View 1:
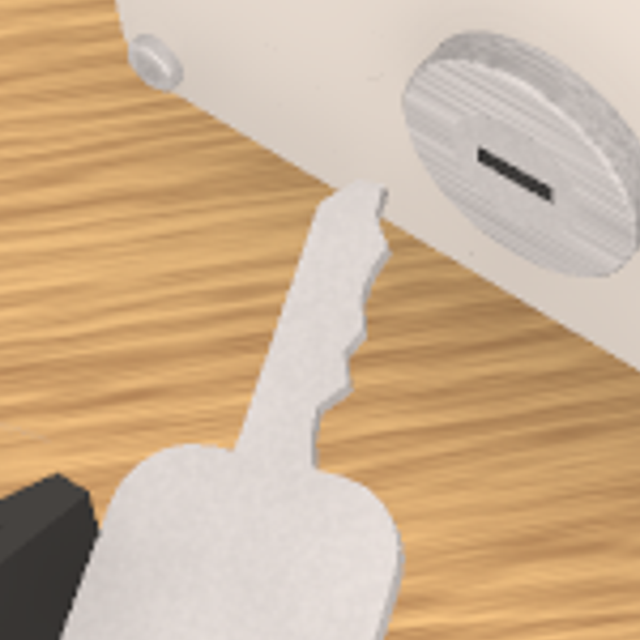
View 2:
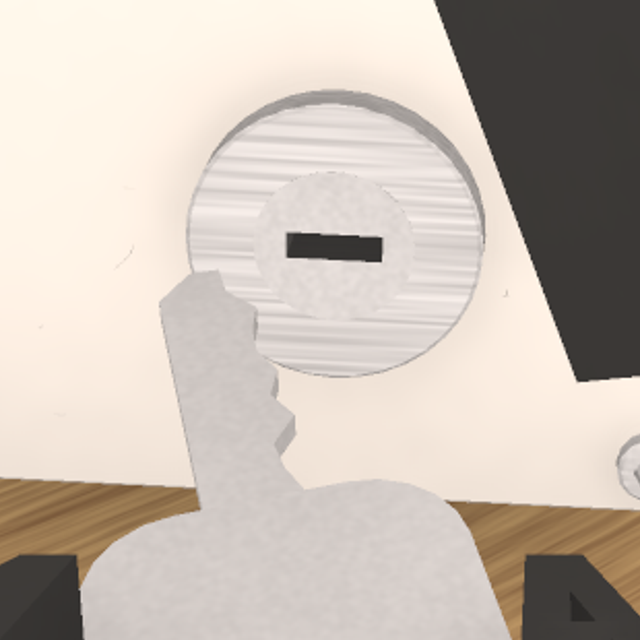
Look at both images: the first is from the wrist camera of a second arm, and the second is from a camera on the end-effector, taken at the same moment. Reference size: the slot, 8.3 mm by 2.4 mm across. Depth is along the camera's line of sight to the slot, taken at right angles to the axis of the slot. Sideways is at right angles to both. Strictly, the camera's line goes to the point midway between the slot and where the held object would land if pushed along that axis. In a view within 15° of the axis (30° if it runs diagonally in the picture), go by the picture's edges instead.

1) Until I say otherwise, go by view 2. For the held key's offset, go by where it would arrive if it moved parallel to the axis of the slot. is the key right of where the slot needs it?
no

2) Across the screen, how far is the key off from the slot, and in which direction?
9.0 mm to the left

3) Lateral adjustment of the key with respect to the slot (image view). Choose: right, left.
Right

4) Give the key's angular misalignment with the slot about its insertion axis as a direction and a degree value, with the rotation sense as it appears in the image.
anticlockwise 3 deg

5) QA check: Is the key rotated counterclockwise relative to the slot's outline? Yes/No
Yes

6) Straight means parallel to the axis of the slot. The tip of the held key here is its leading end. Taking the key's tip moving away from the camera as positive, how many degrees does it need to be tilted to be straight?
6°

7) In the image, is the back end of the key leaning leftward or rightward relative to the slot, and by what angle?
Rightward, 22°

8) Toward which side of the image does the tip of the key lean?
Left
